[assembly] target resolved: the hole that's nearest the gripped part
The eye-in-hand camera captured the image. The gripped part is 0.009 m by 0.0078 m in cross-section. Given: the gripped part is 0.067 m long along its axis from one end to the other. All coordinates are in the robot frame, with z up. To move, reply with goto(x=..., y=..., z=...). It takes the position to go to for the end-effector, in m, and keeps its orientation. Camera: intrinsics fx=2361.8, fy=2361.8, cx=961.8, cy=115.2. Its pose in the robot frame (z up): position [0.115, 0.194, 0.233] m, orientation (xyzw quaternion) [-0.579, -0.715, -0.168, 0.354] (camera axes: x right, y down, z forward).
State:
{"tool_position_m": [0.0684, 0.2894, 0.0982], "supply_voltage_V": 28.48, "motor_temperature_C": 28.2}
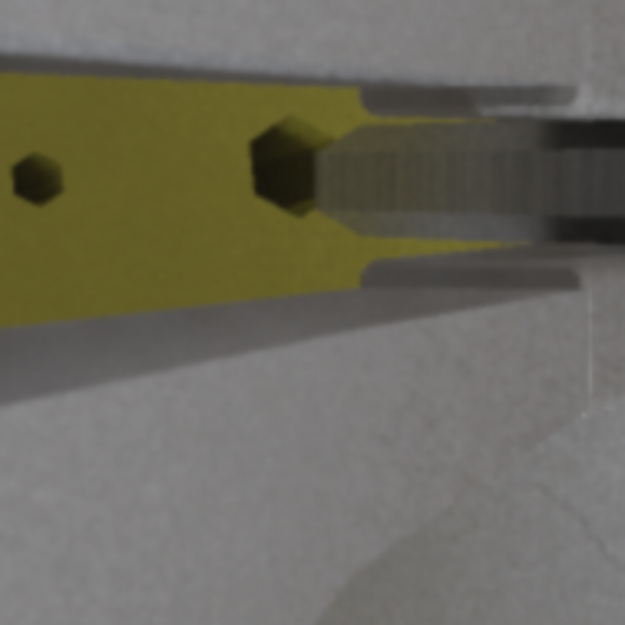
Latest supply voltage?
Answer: 28.48 V

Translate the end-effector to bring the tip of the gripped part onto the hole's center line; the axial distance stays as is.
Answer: goto(x=0.0641, y=0.2907, z=0.0984)
